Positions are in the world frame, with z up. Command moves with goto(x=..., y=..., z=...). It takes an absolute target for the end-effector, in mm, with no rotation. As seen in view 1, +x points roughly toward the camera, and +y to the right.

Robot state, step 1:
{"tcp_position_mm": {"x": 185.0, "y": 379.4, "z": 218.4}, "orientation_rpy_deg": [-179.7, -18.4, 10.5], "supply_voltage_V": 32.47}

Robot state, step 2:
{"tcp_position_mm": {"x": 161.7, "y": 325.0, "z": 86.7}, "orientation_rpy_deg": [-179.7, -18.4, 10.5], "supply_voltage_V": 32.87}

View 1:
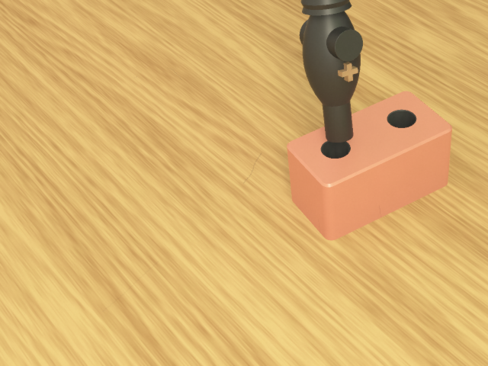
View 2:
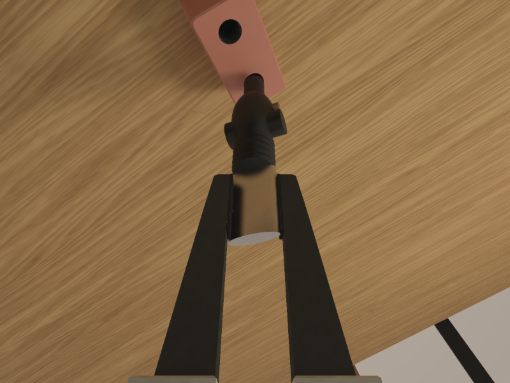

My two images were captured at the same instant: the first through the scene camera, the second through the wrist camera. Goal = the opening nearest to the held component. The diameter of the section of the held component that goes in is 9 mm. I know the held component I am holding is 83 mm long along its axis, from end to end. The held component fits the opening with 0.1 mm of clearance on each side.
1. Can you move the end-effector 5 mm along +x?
goto(x=166.7, y=325.0, z=86.7)

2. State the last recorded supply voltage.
32.87 V
